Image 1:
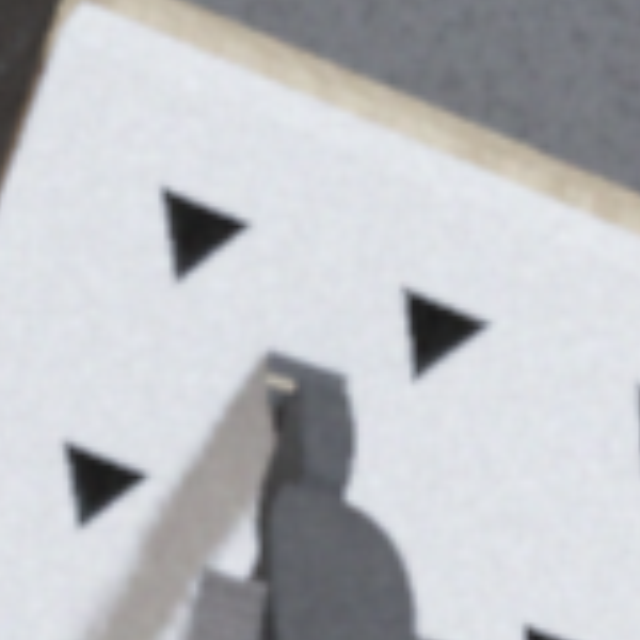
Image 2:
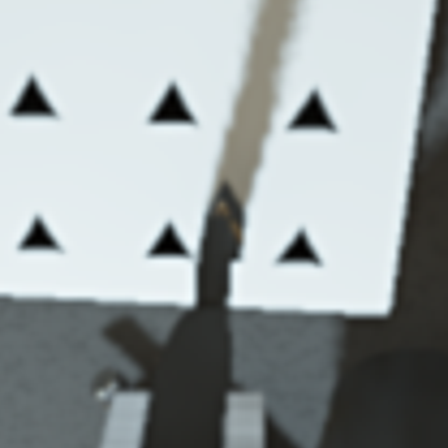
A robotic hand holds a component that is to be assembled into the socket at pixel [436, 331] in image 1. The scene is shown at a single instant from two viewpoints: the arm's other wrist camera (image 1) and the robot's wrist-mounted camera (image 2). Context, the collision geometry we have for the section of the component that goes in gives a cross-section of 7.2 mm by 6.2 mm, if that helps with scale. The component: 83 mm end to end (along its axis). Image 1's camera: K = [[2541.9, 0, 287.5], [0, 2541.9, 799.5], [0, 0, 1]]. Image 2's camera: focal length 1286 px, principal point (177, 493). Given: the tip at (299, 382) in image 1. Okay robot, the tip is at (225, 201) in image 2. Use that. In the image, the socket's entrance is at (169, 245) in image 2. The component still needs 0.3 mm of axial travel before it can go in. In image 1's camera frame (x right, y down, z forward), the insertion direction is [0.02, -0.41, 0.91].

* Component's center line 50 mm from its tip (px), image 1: (312, 592)
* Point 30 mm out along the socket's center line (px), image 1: (448, 432)
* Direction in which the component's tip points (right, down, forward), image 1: [-0.01, -0.42, 0.91]
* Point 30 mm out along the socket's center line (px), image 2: (156, 343)
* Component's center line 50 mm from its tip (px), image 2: (199, 375)
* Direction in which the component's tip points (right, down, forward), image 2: [0.10, -0.62, 0.78]
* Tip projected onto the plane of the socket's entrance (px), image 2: (225, 200)
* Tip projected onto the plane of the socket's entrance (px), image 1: (299, 381)

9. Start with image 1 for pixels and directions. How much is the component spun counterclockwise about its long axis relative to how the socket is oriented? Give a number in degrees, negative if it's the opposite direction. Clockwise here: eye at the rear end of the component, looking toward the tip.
4

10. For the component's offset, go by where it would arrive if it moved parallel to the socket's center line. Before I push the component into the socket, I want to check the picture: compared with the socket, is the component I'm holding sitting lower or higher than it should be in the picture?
lower

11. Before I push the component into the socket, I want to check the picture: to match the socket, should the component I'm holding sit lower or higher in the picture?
higher
